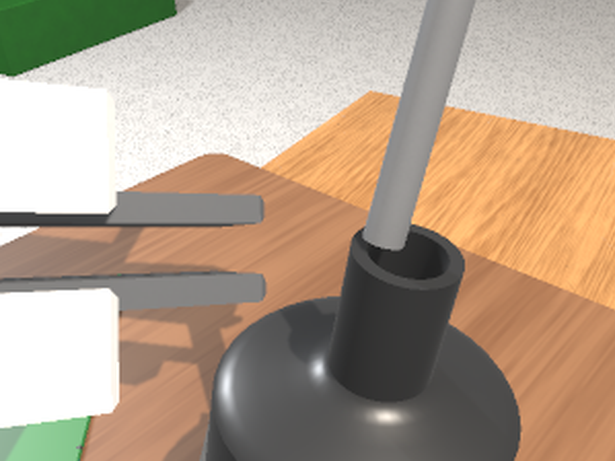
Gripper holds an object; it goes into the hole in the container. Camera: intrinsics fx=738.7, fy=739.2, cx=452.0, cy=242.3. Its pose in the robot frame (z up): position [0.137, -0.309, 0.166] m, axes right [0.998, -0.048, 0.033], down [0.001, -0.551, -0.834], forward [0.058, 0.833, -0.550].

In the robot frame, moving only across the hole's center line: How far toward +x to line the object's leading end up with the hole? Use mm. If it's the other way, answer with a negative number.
5.6
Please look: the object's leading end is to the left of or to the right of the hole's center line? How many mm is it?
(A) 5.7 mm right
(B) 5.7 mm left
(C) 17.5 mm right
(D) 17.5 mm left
B
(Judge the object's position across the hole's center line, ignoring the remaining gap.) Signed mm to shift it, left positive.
-5.7 mm
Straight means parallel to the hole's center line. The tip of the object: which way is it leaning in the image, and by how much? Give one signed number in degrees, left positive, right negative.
2°
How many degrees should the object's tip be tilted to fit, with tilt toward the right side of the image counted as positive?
2°
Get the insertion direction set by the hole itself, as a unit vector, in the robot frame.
[-0.21, -0.01, -0.98]
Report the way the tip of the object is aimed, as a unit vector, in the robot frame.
[-0.27, -0.25, -0.93]
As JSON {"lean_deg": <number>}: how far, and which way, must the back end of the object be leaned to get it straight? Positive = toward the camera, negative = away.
{"lean_deg": 14}
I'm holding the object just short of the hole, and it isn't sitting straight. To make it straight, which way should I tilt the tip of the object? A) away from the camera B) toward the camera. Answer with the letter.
A
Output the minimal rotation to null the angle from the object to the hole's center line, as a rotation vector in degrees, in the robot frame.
[13, -4, -3]
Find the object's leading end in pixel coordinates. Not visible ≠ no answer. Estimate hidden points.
(383, 241)
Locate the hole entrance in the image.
(408, 253)
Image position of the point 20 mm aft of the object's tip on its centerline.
(409, 149)
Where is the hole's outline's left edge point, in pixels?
(366, 243)
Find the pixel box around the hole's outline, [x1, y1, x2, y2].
[366, 229, 450, 279]
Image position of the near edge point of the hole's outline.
(403, 277)
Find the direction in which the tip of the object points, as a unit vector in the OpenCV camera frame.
[-0.29, 0.91, 0.29]
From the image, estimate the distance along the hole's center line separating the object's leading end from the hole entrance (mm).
1.6 mm
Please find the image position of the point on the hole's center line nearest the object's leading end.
(410, 247)
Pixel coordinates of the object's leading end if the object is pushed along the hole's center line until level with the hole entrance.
(381, 247)
